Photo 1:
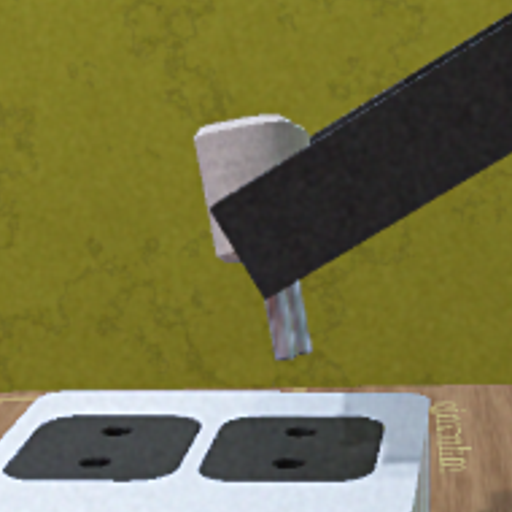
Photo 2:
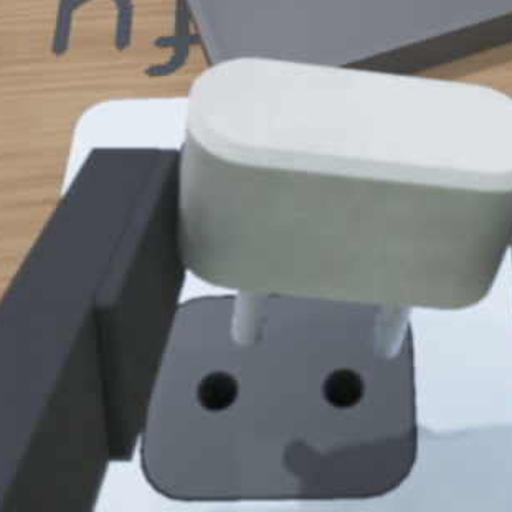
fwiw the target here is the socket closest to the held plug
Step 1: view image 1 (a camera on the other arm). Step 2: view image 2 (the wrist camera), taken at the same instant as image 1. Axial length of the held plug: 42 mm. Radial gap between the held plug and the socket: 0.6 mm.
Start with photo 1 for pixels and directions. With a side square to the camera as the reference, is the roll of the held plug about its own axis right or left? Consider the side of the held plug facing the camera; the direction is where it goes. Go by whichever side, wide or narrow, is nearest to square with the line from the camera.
Left
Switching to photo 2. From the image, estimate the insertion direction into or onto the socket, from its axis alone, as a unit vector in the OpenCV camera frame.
[0.05, 0.63, 0.78]
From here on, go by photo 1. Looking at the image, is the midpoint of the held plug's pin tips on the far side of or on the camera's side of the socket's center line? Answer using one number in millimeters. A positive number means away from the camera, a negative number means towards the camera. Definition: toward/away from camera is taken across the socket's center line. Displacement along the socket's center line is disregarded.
+6.5
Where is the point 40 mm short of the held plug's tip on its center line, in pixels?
(254, 141)
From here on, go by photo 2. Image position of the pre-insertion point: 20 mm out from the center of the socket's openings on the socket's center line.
(264, 329)
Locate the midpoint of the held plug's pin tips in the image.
(315, 341)
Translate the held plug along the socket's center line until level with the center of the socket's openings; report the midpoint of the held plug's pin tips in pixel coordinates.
(323, 388)
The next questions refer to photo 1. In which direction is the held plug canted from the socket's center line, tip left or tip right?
Right
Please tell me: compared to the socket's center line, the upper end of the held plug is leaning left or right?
Left
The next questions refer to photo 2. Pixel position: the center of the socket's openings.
(280, 389)
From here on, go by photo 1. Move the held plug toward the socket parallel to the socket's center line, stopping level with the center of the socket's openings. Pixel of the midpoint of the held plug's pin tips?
(298, 436)
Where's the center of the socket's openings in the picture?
(294, 447)
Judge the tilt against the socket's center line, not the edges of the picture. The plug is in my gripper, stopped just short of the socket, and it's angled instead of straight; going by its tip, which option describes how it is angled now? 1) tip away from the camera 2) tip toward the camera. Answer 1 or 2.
2
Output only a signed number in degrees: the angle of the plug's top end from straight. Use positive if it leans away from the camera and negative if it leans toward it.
14
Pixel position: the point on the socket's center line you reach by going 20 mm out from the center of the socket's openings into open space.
(290, 343)
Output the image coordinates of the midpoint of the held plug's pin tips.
(294, 356)
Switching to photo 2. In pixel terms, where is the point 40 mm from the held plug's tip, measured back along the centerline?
(366, 129)
